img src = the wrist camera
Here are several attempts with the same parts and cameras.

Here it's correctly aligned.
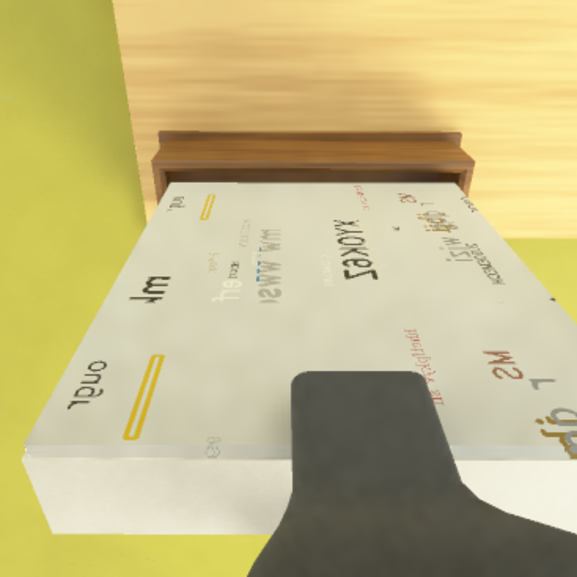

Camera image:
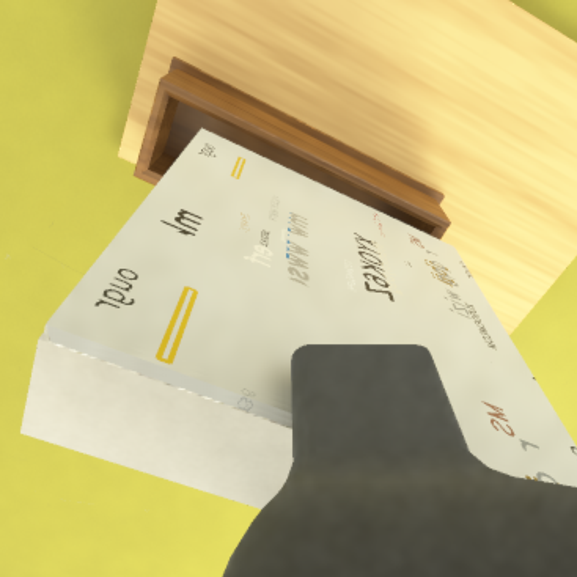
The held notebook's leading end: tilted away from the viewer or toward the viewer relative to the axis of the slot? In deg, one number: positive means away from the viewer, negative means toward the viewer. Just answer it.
0
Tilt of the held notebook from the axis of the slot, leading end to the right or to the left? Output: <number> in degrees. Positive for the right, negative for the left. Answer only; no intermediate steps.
0
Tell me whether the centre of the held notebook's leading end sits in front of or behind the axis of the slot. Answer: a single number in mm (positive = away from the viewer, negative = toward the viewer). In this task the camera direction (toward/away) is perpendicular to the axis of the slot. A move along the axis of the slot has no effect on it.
+4
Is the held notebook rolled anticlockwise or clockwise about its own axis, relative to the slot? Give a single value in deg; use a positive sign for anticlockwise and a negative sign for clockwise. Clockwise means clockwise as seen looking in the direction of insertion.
+1
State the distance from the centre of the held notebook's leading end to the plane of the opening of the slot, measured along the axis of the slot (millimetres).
1

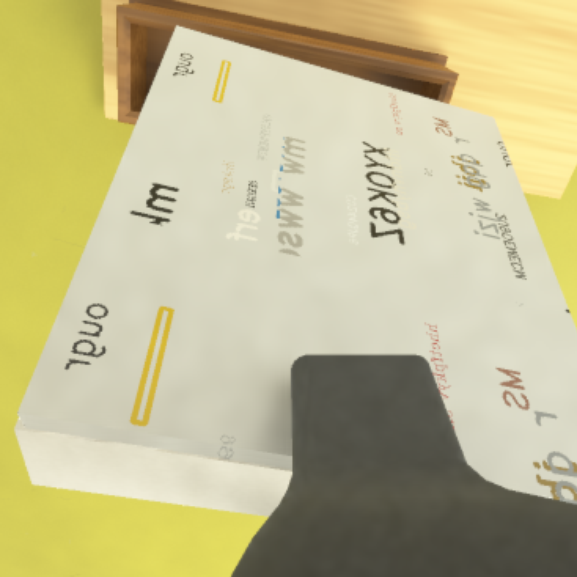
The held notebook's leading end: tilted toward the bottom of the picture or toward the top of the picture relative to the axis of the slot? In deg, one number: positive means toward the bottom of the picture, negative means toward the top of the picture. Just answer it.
-16
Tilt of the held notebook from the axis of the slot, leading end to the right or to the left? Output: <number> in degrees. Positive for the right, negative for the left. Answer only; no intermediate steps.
+2
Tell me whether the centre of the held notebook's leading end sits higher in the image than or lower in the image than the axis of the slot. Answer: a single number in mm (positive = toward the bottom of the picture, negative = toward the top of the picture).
-1
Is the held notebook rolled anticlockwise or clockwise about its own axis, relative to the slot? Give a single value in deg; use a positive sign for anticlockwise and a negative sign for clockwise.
-5
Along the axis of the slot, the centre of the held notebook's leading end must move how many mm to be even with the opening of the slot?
Unclear when looking along the axis: probably 5 to 21 mm. A side view would settle it.

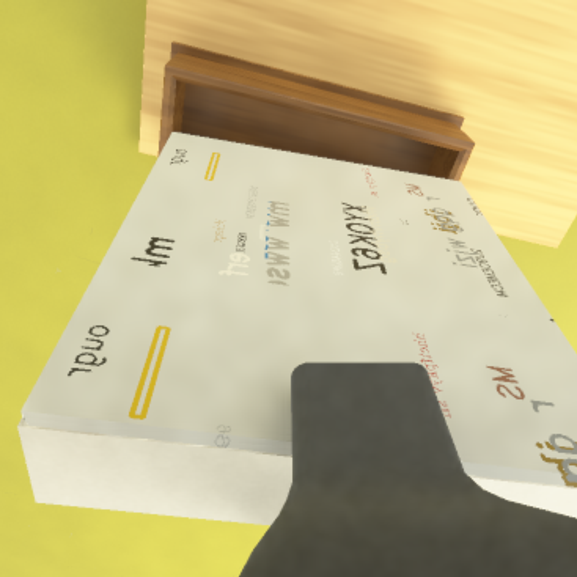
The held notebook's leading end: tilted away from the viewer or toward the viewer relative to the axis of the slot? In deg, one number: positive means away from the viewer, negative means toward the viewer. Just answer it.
-2
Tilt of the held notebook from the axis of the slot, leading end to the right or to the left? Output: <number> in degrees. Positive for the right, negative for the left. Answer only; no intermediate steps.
+1
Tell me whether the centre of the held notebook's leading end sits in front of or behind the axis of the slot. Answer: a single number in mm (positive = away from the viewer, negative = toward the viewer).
+4
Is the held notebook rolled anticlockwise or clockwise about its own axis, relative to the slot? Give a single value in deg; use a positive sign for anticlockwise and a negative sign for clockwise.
+3
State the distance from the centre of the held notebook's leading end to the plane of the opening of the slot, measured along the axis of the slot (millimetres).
11

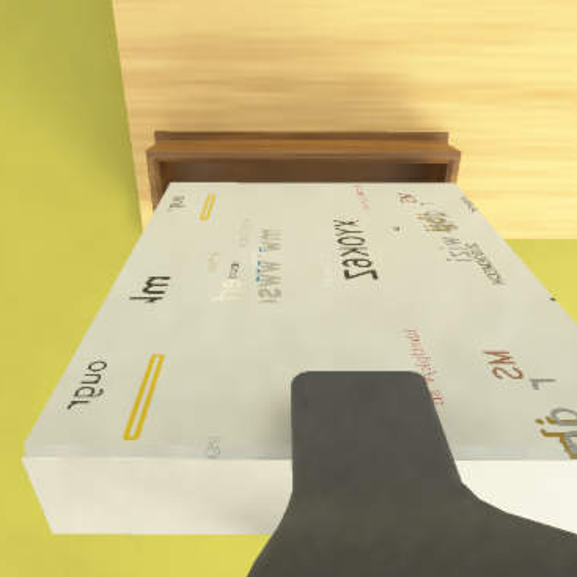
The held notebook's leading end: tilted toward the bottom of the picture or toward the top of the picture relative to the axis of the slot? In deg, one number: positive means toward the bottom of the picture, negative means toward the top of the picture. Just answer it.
-5
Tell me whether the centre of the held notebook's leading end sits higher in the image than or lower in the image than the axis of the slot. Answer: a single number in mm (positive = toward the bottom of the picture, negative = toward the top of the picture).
+2
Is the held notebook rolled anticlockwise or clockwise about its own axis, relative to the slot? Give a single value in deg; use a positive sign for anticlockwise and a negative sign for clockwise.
0
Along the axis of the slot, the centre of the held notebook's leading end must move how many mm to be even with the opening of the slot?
Unclear when looking along the axis: probably 0 to 14 mm. A side view would settle it.

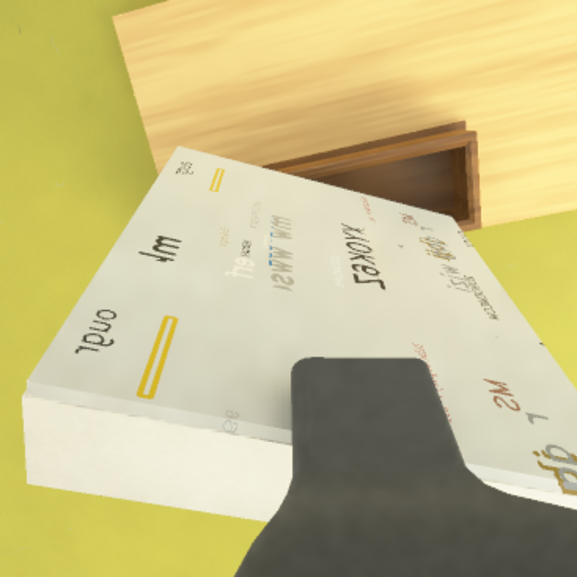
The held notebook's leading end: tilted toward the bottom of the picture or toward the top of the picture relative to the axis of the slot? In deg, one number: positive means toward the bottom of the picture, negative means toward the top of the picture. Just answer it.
-11
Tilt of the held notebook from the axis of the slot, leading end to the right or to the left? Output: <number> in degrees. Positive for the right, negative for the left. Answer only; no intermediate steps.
-5
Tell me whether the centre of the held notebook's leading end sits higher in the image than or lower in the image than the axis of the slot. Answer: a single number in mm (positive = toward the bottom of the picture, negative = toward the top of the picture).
-2
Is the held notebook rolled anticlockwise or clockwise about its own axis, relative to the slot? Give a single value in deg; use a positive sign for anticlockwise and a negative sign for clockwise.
-27
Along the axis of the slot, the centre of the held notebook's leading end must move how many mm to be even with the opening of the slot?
Unclear when looking along the axis: probably 0 to 15 mm. A side view would settle it.

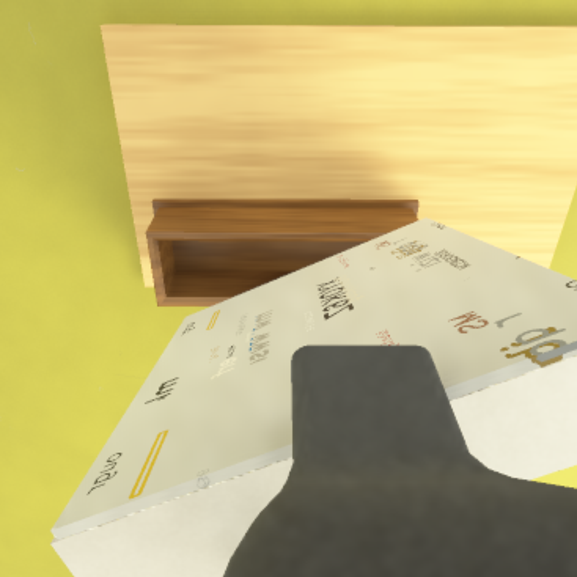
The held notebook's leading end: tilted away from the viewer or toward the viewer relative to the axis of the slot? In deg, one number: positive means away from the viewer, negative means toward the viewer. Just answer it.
+14
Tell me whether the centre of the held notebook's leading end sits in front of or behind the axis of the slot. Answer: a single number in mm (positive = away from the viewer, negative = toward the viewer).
+1
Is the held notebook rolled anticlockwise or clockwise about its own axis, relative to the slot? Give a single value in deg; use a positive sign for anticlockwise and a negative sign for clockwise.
+23
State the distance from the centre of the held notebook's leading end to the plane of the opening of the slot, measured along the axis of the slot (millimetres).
13

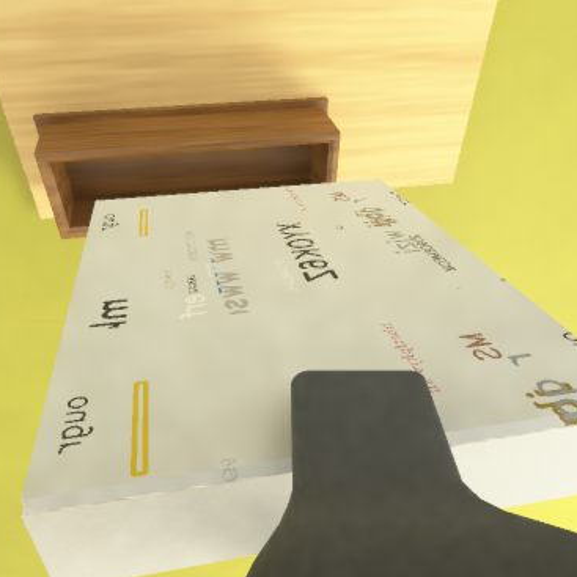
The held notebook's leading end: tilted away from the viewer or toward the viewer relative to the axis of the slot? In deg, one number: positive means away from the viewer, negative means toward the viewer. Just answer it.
+9
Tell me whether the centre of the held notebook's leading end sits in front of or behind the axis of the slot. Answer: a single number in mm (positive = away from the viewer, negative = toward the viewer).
+2
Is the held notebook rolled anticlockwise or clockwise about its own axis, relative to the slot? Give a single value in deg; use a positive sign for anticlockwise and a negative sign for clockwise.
0
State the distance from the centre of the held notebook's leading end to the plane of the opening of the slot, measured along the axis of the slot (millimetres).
19
